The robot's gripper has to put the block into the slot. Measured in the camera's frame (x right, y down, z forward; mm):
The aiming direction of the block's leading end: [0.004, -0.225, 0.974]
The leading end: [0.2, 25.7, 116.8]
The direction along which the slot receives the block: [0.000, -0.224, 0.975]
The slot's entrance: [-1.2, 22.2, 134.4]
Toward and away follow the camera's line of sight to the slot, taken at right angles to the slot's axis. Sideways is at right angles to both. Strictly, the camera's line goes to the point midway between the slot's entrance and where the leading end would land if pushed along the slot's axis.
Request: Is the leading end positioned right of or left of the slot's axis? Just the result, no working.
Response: Right
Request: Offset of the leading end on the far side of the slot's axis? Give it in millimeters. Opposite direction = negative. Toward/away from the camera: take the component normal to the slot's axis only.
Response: -1
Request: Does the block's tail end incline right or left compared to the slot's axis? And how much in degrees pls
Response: 0°
